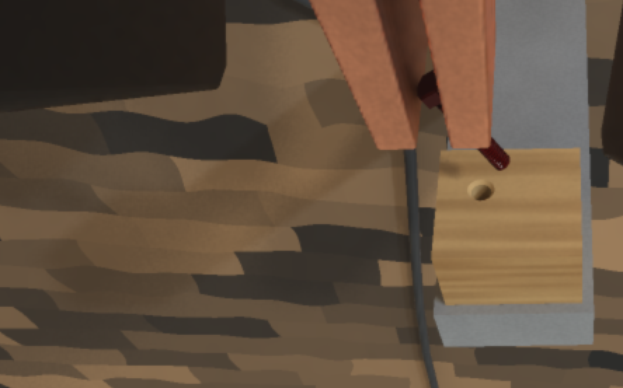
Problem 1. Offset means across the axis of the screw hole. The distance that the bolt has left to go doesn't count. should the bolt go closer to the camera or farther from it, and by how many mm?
farther from the camera, 6.1 mm
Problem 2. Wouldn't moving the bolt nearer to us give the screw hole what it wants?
No
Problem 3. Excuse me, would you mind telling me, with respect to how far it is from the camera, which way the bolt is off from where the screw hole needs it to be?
Too near the camera
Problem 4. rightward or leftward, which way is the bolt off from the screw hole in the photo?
rightward
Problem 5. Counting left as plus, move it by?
4.4 mm
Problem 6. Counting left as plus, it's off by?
-4.4 mm
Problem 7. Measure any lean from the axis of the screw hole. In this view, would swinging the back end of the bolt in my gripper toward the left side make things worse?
Yes
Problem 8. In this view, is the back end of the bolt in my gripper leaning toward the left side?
Yes
